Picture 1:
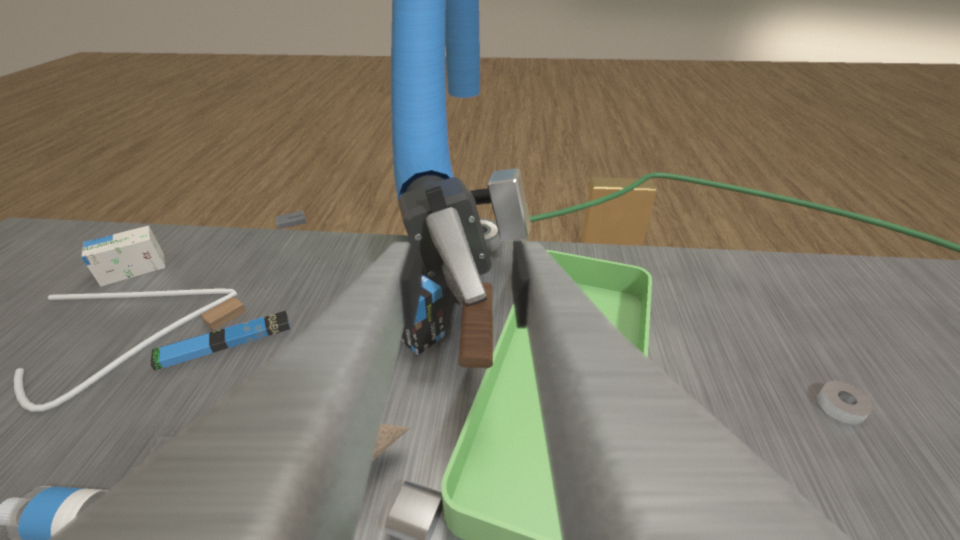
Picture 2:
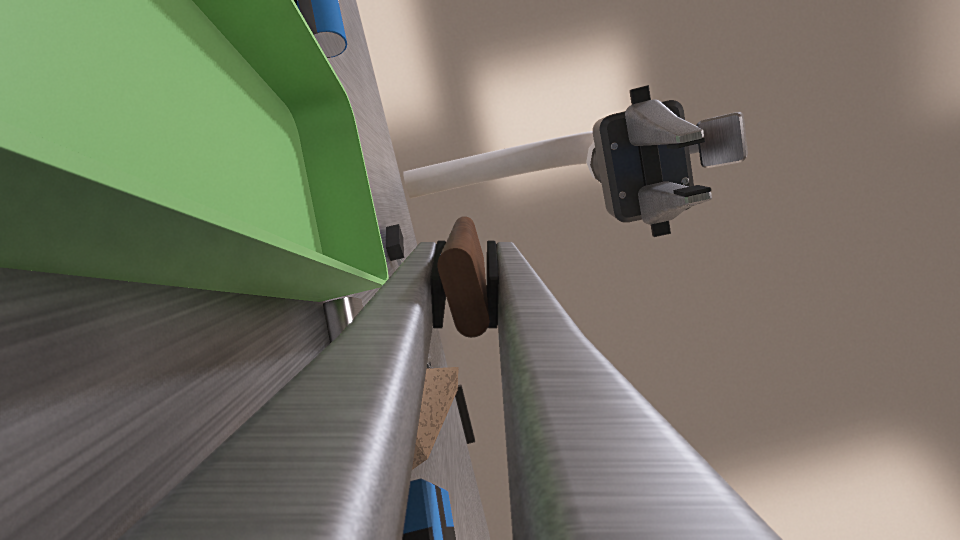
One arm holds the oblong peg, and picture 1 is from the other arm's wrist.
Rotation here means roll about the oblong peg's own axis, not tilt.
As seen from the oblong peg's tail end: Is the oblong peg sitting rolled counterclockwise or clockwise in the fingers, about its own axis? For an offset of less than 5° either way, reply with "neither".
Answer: counterclockwise
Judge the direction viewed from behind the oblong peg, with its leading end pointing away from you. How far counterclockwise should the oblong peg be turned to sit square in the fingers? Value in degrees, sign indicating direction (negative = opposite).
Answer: -16
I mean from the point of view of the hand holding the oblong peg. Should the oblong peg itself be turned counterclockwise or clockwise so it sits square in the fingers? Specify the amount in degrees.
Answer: clockwise, 16°
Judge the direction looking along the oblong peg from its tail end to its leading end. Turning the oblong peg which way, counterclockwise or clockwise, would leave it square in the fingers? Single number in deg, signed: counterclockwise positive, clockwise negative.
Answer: -16
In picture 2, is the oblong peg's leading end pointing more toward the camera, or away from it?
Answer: away
